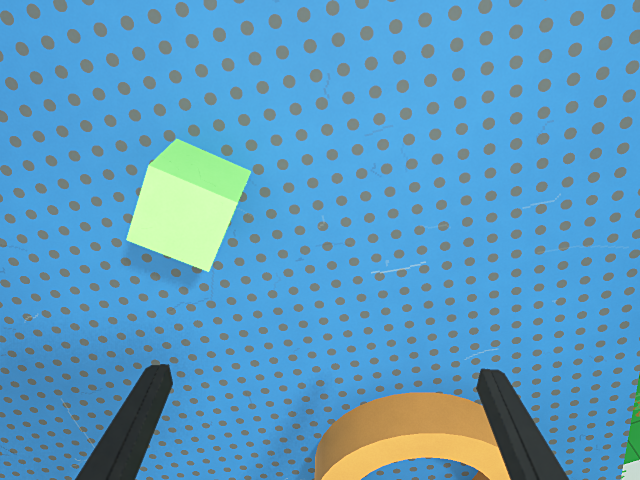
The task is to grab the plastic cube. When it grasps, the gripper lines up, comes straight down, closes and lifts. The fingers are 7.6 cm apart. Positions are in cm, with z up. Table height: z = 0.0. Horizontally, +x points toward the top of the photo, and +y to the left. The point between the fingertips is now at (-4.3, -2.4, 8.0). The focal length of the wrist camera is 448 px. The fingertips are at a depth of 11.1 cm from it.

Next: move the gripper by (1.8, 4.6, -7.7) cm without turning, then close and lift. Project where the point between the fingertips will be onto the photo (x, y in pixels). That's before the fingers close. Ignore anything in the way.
(205, 187)

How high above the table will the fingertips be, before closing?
0.2 cm

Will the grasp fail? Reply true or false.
false

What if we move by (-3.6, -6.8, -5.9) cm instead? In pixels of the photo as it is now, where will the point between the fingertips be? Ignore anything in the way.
(495, 333)

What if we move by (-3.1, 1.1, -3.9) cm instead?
(293, 356)

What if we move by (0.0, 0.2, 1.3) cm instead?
(314, 417)

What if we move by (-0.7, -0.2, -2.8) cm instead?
(330, 323)

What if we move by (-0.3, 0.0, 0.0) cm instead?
(324, 383)
